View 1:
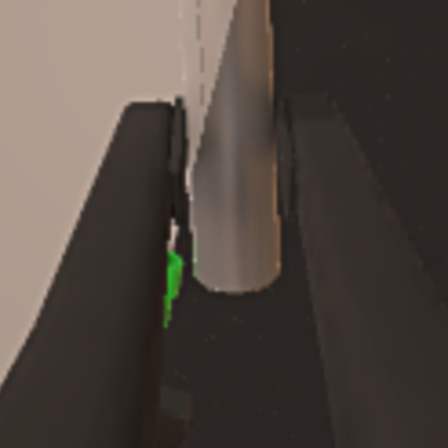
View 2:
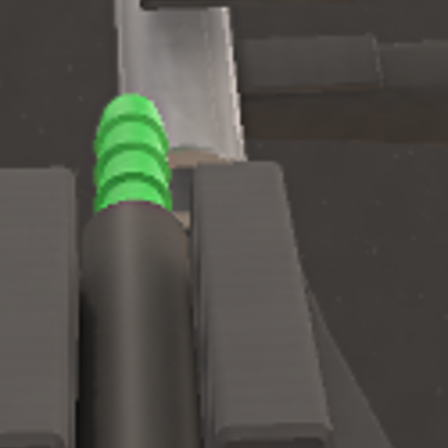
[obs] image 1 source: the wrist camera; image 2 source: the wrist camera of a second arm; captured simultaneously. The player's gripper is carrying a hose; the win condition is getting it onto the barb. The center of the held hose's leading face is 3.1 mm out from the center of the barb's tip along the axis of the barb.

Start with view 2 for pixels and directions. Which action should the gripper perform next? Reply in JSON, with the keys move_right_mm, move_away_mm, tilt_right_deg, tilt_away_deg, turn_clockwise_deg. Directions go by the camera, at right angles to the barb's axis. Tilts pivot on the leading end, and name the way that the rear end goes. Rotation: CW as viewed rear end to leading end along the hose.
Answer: {"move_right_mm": -4.2, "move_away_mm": -8.6, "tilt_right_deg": 0, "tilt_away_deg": 20, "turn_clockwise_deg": 0}

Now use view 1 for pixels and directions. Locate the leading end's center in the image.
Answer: (237, 272)

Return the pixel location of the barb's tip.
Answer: (166, 258)

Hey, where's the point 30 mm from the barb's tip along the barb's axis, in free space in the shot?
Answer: (237, 44)

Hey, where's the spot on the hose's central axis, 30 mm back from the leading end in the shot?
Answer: (225, 40)

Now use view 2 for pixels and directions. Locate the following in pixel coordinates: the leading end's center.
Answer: (186, 190)

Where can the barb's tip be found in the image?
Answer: (130, 119)

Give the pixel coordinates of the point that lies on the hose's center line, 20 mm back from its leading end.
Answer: (173, 20)

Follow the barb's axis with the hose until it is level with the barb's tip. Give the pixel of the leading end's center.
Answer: (187, 209)

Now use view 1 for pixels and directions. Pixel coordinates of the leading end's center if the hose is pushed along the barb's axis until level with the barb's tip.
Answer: (229, 294)
